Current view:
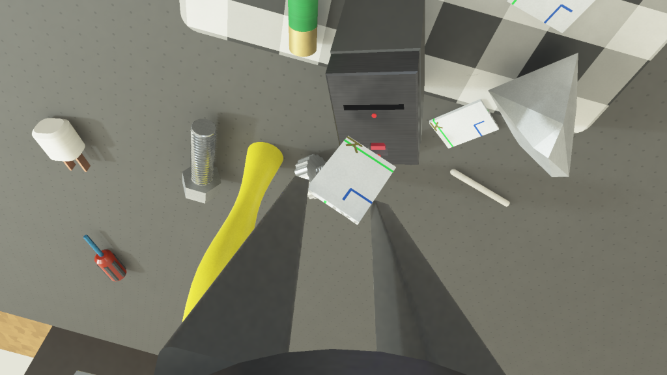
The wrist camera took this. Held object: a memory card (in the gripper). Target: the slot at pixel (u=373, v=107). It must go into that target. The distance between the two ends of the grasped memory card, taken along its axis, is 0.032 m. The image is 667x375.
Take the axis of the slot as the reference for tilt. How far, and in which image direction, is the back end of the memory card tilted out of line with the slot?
21° to the left
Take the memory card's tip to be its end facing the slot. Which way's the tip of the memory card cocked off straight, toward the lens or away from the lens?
Toward
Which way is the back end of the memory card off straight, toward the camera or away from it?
Away from the camera, by 3°.
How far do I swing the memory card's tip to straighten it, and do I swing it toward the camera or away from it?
3°, away from the camera
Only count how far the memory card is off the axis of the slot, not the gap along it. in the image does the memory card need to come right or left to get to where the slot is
left
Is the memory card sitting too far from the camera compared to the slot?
Yes
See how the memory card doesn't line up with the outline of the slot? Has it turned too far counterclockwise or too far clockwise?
clockwise
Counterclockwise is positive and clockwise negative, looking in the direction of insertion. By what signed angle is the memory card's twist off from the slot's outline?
-24°
